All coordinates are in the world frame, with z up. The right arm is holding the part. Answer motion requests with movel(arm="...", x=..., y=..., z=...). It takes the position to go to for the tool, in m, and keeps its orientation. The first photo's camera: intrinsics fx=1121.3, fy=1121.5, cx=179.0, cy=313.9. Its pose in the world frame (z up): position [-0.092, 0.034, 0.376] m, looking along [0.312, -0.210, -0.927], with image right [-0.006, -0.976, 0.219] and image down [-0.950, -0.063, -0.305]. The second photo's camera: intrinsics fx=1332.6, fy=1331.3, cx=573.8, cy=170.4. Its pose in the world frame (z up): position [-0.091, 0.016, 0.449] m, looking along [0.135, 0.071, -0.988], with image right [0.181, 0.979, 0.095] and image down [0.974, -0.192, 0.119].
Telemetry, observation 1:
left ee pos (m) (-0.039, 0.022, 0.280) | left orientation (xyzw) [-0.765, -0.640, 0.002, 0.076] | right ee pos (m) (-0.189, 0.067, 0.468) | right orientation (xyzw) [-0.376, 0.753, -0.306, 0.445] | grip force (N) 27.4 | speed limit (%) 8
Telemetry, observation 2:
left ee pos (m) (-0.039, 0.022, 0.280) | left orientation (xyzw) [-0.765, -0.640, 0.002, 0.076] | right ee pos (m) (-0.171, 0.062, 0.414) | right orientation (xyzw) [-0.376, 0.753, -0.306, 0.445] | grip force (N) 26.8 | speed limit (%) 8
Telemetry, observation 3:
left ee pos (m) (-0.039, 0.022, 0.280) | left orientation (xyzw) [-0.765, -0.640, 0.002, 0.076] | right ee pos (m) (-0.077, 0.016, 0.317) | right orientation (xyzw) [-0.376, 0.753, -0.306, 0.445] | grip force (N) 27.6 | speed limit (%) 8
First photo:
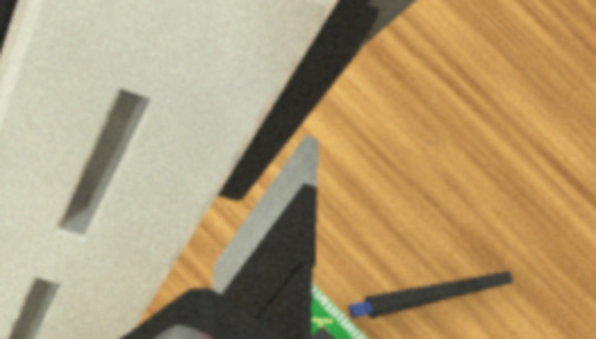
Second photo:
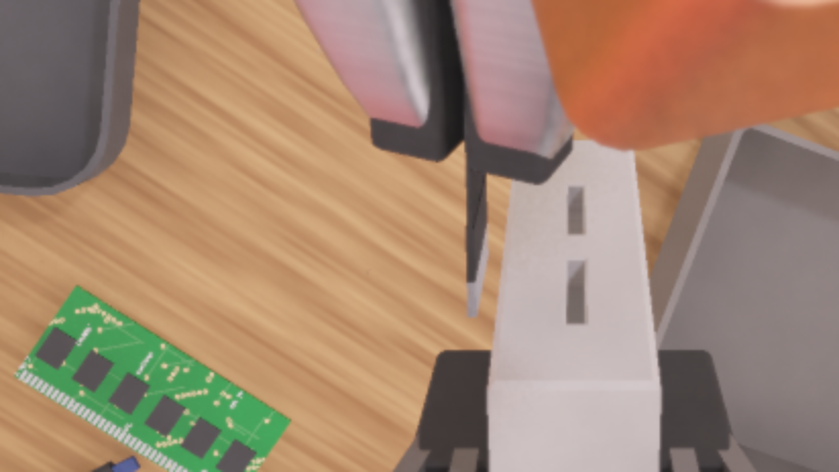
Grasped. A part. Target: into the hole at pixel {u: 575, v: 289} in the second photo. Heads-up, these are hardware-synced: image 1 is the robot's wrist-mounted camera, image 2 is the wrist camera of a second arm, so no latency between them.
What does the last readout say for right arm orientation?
[-0.376, 0.753, -0.306, 0.445]
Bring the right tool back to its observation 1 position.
movel(arm="right", x=-0.189, y=0.067, z=0.468)
